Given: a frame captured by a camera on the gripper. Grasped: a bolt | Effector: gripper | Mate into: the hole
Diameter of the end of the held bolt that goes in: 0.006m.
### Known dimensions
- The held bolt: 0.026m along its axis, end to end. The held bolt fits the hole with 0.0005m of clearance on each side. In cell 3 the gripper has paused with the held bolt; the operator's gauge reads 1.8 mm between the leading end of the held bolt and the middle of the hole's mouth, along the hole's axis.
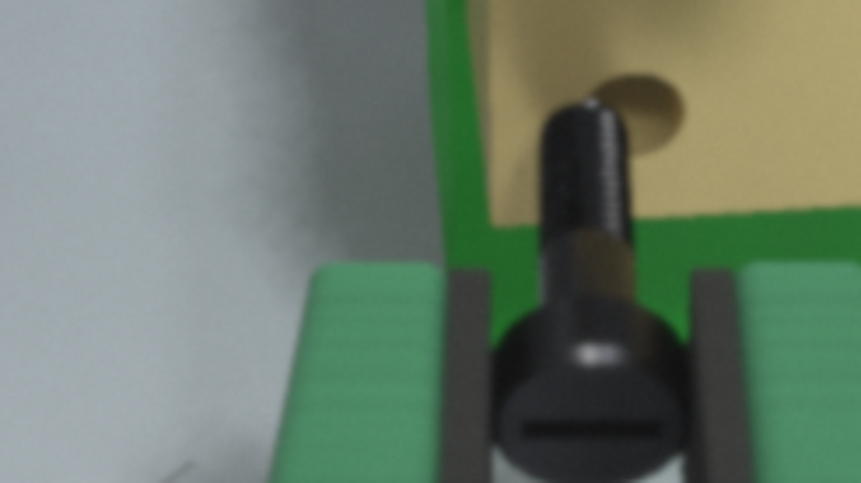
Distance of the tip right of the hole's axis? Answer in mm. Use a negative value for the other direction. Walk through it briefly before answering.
Tip at (583, 135), hole at (632, 115)
Gap along the axis ≈ 1.8 mm
Pushed straight in, it lands at (580, 118)
Its miss has a component of 51.3 px left
Scale that way ≈ 15.55 px/mm
Offset = 51.3 / 15.55 = 3.3 mm
Final answer: -3.3

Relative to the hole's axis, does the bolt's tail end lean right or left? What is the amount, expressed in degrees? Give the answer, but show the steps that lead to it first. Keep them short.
Tip at (583, 135)
20 mm back along its center line: (589, 352)
If it were straight, that would be at (621, 349)
The difference has a component of 32.2 px left
At about 17.53 px/mm, that's 32.2 / 17.53 = 1.8 mm
Its tail end leans asin(1.8 / 20) = 5° that way, so its tip points right
Final answer: left, 5 degrees

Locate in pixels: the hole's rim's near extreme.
(624, 73)

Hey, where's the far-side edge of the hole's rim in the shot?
(639, 156)

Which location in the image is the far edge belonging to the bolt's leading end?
(590, 170)

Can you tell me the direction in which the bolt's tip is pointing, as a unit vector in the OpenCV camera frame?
[0.00, -0.62, 0.78]

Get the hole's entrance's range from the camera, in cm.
15.2 cm

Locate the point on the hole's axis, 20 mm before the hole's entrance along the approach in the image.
(675, 325)

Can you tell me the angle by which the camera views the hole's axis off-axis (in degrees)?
38 degrees

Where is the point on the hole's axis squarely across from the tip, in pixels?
(635, 132)
